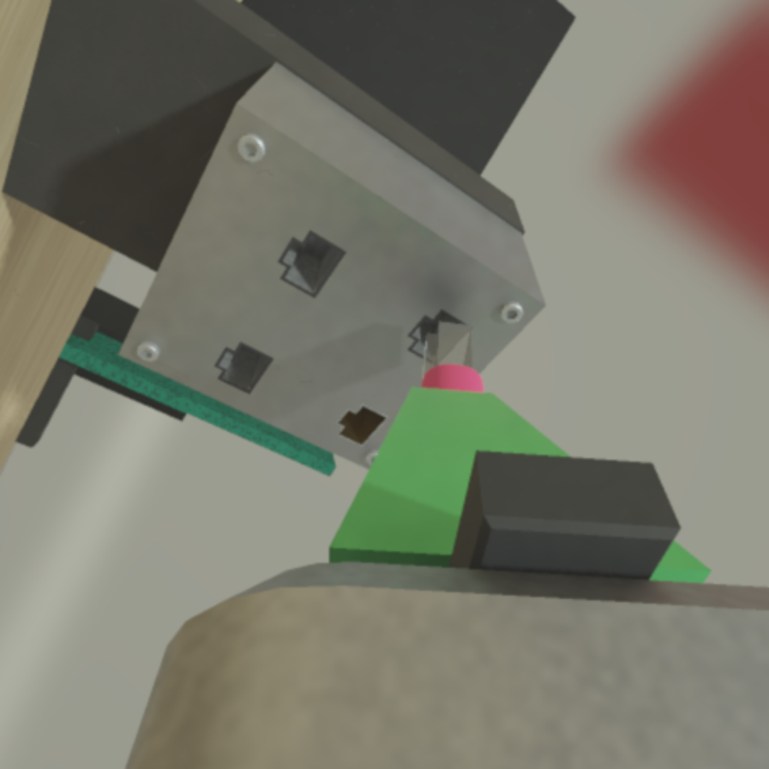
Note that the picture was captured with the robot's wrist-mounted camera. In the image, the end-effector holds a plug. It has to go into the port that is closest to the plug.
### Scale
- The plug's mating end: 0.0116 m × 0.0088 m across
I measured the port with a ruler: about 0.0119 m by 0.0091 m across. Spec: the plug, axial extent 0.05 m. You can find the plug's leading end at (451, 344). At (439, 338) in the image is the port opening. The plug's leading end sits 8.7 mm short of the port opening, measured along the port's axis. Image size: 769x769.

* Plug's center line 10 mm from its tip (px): (450, 375)
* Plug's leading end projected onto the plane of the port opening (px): (449, 321)
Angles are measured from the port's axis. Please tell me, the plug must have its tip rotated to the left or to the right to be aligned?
To the left.
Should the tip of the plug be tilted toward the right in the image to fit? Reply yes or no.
no
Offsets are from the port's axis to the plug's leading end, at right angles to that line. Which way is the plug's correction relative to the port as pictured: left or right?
Left
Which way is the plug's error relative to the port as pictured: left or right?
Right
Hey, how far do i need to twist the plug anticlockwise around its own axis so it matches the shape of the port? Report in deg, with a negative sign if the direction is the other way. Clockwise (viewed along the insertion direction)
-29
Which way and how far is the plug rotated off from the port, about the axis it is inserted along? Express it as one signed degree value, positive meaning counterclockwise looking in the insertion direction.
+29°
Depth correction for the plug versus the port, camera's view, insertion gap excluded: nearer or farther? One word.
farther
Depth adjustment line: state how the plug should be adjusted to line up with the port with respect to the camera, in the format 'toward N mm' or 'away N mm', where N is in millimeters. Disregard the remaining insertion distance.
away 4.5 mm
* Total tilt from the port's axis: 5°
